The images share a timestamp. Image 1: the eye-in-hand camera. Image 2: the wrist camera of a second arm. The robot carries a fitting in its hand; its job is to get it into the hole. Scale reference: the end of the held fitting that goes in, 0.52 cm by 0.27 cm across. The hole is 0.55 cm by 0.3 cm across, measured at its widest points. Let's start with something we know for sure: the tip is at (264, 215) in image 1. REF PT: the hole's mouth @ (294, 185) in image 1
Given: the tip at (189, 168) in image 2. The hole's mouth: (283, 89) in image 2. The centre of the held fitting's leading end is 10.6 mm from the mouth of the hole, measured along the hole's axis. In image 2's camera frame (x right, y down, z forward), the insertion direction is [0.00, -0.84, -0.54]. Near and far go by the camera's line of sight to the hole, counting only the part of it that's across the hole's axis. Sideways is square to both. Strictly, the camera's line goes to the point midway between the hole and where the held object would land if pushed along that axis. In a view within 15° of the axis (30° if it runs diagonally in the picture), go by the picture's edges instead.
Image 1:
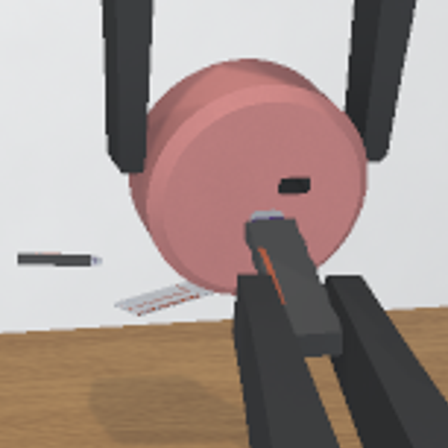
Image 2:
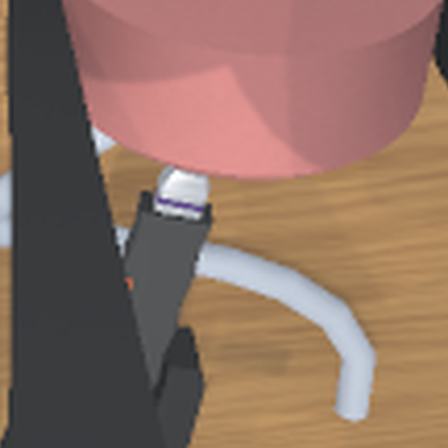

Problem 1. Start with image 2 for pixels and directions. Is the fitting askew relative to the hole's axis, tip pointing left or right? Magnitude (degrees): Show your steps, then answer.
Tip at (189, 168)
20 mm back along its center line: (143, 306)
If it were straight, that would be at (171, 309)
The difference has a component of 27.8 px left
At about 9.07 px/mm, that's 27.8 / 9.07 = 3.1 mm
Its tail end leans asin(3.1 / 20) = 9° that way, so its tip points right
Final answer: Right, 9°
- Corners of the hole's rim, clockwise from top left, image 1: (279, 178), (311, 176), (309, 193), (277, 195)
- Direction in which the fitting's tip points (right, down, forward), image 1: [0.00, -0.47, 0.88]
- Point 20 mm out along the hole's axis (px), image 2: (260, 238)
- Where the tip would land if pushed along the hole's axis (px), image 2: (199, 88)
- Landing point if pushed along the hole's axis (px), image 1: (244, 189)
